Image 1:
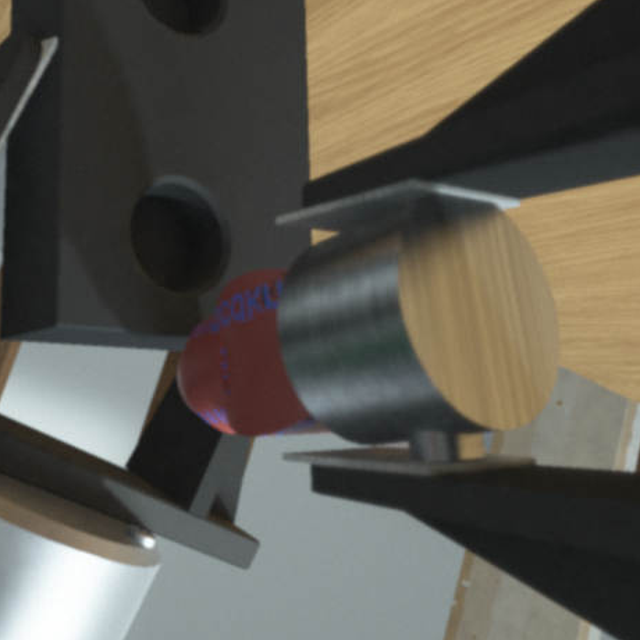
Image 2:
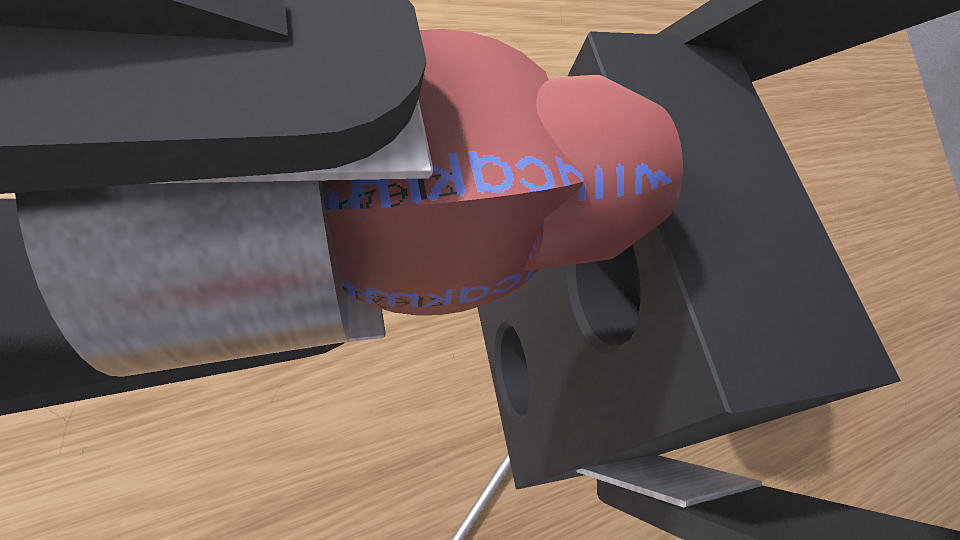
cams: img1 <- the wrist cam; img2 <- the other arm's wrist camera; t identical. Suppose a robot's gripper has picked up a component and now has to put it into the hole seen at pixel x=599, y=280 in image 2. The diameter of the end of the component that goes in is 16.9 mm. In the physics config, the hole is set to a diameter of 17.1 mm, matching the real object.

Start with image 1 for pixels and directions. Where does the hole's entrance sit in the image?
[181, 236]
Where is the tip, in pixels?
[209, 379]
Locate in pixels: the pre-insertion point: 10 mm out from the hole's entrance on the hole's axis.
[220, 222]
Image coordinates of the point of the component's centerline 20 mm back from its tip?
[302, 354]
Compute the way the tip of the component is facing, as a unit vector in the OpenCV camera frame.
[-0.53, 0.24, 0.81]
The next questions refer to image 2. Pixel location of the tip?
[650, 164]
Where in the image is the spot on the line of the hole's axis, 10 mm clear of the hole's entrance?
[526, 287]
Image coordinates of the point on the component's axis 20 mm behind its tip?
[442, 185]
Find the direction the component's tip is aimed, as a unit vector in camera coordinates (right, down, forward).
[0.97, -0.13, 0.20]
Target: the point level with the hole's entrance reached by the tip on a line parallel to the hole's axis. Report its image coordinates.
[682, 163]
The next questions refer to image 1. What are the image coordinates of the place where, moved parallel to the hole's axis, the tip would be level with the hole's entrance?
[195, 380]
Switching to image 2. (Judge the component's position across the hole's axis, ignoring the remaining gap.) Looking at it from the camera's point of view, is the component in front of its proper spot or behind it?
front
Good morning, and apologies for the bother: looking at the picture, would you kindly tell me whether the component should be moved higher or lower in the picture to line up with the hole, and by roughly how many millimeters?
Lower, by 12.2 mm
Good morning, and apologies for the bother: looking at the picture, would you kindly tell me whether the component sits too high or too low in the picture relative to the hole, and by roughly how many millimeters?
Too high, by 12.2 mm
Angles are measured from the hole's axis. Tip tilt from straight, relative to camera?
5° toward the camera.
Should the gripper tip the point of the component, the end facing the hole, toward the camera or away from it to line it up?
Away from it
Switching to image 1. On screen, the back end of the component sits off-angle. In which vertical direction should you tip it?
Down
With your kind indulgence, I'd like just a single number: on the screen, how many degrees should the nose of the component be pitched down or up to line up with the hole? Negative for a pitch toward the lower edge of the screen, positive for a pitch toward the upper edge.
+6°
